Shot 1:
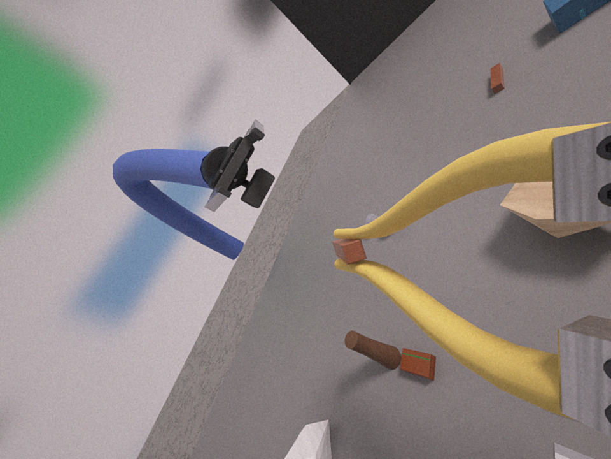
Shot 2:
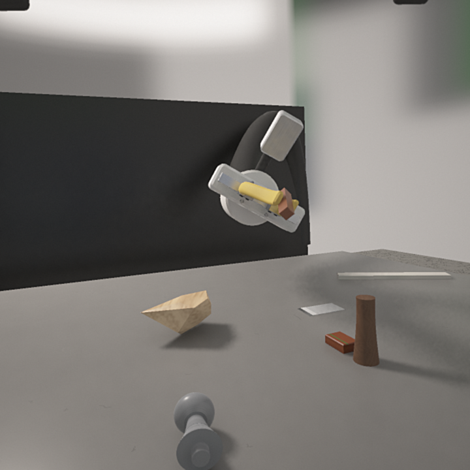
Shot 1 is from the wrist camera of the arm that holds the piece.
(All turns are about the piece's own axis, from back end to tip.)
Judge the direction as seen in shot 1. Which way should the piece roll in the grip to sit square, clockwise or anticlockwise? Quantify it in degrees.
15 deg clockwise
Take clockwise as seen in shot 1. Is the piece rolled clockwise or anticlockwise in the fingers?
Anticlockwise
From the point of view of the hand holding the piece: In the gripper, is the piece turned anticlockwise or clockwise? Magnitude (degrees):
15 deg anticlockwise
